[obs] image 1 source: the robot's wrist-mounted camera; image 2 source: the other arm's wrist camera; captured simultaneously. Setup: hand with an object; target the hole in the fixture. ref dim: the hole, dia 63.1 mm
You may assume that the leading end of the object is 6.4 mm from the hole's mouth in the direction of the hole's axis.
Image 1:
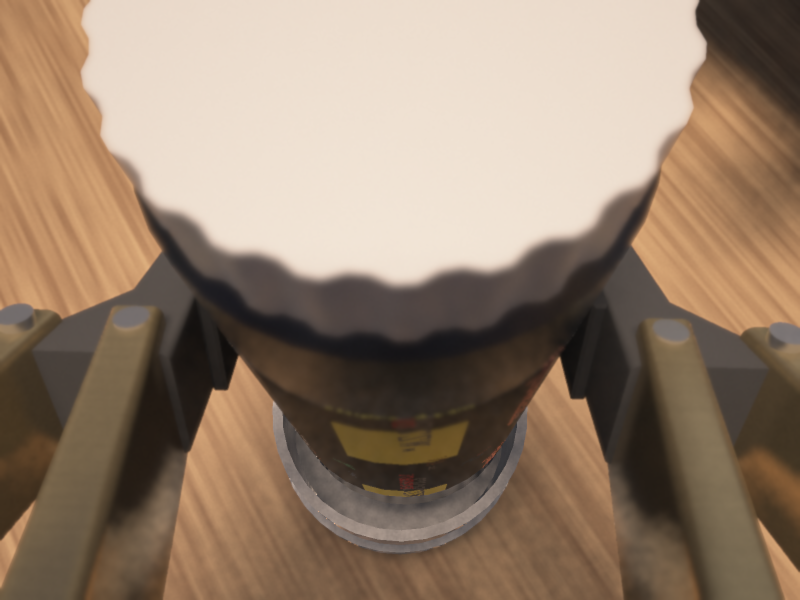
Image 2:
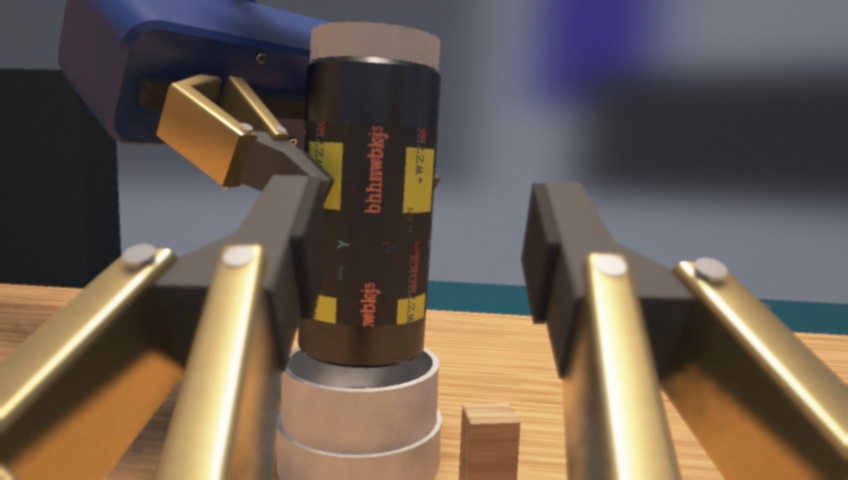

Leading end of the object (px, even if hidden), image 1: [405, 396]
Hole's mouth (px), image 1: [400, 406]
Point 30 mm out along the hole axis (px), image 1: [401, 376]
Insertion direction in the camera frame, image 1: [-0.01, 0.37, 0.93]
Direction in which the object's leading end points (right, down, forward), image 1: [0.02, 0.39, 0.92]
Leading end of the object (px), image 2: [361, 347]
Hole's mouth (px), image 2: [361, 360]
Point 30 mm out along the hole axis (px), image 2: [362, 293]
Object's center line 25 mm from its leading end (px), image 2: [364, 291]
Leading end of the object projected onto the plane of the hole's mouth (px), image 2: [361, 361]
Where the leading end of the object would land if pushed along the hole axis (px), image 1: [405, 402]
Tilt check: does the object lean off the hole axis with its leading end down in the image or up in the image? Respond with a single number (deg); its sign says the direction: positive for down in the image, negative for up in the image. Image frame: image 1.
0.9
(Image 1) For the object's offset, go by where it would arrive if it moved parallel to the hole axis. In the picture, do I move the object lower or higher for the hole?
Move it lower in the picture.
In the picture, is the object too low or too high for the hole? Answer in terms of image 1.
It's too high in the picture.
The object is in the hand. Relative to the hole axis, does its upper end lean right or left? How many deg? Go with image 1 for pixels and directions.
1.4° left
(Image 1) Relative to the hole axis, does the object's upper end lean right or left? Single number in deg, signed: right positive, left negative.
-1.4
